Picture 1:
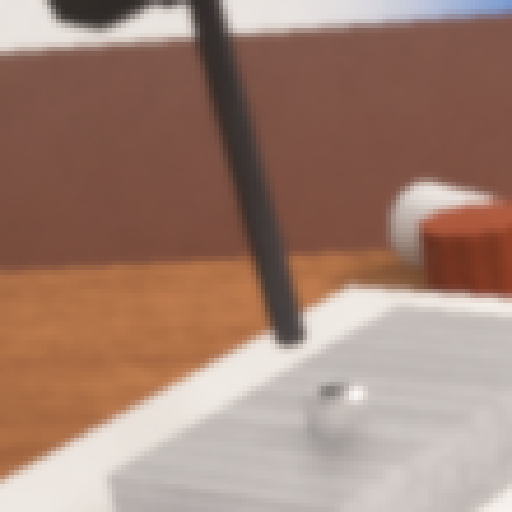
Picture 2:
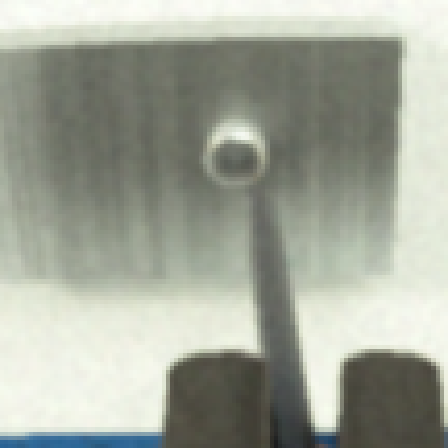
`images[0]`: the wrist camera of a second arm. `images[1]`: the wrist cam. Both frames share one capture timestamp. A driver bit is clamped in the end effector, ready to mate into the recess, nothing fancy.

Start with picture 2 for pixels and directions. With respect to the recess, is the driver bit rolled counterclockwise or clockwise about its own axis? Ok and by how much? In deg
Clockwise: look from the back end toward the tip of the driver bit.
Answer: Can't tell exactly from this view: probably between 40° clockwise and 6° clockwise. I'd look again from closer, or from another side.
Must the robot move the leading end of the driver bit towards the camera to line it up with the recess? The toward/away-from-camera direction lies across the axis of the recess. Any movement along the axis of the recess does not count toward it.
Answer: yes
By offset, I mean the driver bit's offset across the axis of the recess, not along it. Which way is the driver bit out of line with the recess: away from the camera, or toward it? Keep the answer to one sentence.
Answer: It is out of line away from the camera.
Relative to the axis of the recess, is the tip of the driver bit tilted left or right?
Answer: left
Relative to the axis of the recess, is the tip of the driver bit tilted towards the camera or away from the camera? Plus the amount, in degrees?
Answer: 0°
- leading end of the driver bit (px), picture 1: (291, 342)
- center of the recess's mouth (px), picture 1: (333, 389)
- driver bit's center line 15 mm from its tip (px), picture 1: (251, 184)
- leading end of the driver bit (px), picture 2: (259, 198)
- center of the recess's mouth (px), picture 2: (235, 160)
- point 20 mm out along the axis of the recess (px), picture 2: (223, 251)
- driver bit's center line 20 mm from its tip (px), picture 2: (274, 306)
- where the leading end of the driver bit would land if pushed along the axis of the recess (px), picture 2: (261, 177)
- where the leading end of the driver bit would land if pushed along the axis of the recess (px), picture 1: (301, 397)
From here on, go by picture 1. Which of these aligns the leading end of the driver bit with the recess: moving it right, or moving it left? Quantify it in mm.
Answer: 3.0 mm right
